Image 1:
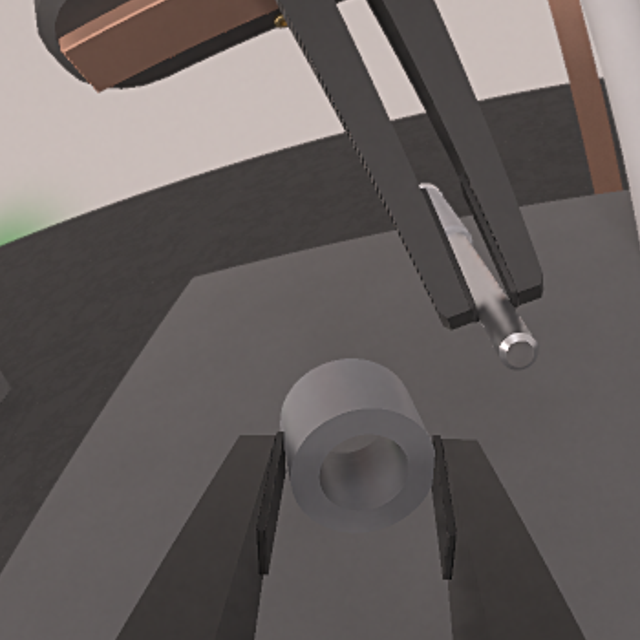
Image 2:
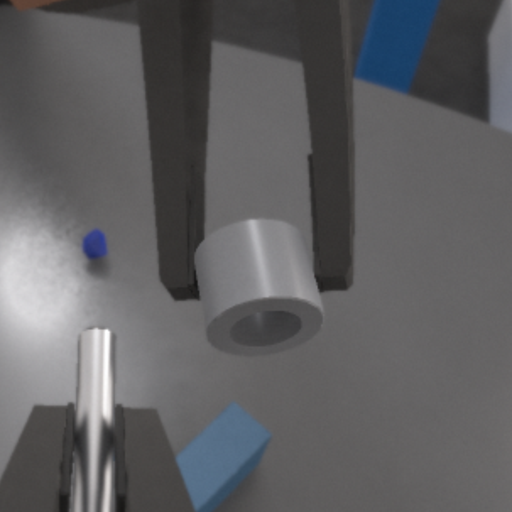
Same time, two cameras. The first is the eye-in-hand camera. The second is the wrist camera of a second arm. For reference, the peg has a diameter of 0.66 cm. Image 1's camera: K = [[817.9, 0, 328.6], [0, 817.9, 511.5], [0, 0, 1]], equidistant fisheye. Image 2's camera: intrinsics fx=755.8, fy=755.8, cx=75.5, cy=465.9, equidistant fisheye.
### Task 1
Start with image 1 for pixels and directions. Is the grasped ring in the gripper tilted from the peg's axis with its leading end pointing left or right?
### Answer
Left
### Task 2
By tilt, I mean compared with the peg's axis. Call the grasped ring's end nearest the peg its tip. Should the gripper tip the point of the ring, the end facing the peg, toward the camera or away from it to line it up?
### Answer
Away from it
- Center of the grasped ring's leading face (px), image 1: [346, 418]
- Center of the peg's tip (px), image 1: [520, 354]
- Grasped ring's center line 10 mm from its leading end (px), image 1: [357, 450]
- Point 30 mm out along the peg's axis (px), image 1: [571, 445]
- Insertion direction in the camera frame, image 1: [-0.02, -0.55, 0.83]
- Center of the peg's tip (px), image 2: [97, 331]
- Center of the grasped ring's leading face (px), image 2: [265, 329]
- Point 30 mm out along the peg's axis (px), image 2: [101, 189]
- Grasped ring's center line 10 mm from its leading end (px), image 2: [256, 281]
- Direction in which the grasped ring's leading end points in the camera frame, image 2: [0.06, 0.94, -0.32]
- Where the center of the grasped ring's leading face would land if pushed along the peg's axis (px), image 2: [266, 337]
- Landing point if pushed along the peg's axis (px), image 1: [346, 413]
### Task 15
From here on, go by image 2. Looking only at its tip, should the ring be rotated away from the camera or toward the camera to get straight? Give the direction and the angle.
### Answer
Away from the camera, 4°
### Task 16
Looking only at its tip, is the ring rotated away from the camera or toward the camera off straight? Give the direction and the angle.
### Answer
Toward the camera, 4°
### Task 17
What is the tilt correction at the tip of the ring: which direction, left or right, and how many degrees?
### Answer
Left, 6°
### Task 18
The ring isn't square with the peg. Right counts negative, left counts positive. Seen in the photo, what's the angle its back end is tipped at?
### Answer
6°
